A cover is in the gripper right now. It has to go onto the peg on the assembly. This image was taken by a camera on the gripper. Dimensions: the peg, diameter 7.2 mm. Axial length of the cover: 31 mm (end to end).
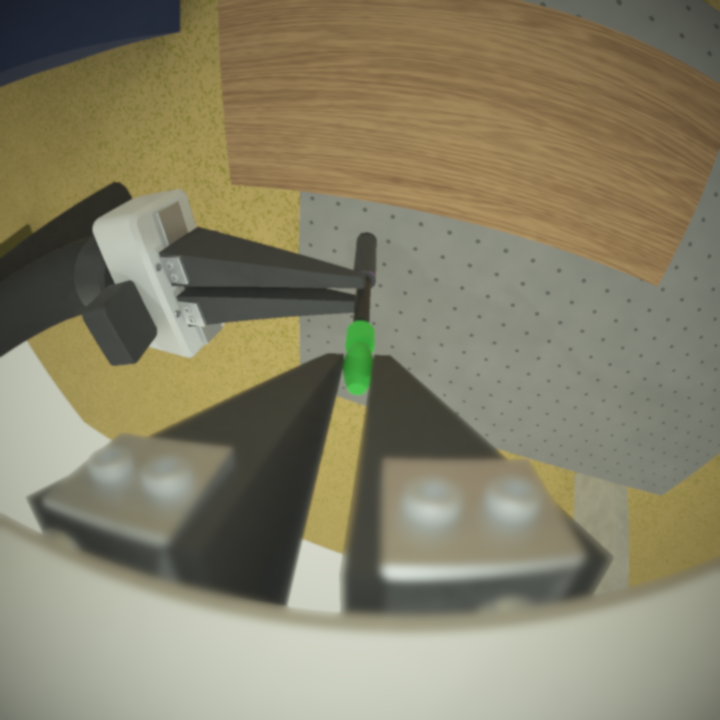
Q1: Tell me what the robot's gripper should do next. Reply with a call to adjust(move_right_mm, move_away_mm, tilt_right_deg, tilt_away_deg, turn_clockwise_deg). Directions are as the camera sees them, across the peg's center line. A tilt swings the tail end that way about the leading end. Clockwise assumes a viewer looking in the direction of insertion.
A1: adjust(-0.1, 0.0, 0, 0, 0)

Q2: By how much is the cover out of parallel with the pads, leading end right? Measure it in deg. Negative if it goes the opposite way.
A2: -1

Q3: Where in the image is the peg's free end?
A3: (361, 324)

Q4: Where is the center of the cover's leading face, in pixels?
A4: (360, 331)

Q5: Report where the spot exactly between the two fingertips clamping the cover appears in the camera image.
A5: (359, 358)

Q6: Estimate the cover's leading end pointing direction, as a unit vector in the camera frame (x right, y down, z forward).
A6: [0.05, -0.72, 0.70]

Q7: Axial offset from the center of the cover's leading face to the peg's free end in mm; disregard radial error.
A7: 4.6 mm

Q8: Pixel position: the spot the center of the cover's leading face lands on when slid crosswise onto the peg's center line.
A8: (360, 331)

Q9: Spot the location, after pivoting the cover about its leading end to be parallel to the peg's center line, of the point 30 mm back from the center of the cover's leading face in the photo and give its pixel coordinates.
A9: (357, 386)

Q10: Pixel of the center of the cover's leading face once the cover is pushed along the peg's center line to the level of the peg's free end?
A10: (361, 324)
